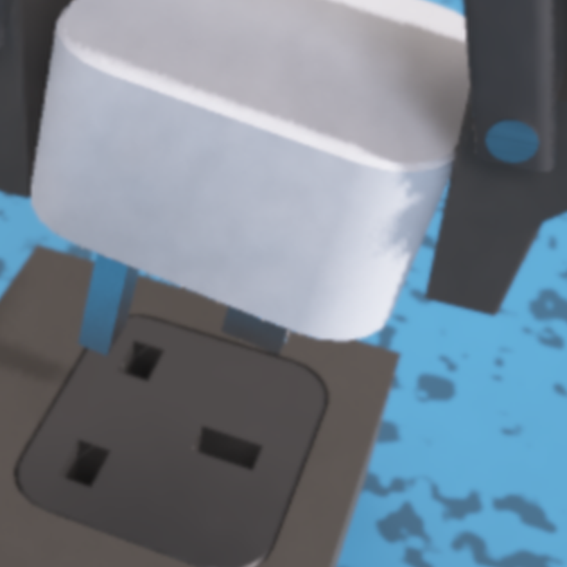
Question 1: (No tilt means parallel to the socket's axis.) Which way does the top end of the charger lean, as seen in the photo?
Right
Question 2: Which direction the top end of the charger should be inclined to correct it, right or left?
It should be inclined to the left.
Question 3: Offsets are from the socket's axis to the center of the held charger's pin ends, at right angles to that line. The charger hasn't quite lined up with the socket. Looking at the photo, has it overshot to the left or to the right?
It has overshot to the right.
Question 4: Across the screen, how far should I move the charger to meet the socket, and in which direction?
1.1 mm to the left
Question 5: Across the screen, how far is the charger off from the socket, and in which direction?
1.1 mm to the right
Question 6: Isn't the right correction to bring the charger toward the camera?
Yes
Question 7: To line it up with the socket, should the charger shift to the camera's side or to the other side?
the camera's side
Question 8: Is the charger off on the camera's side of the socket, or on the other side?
the other side
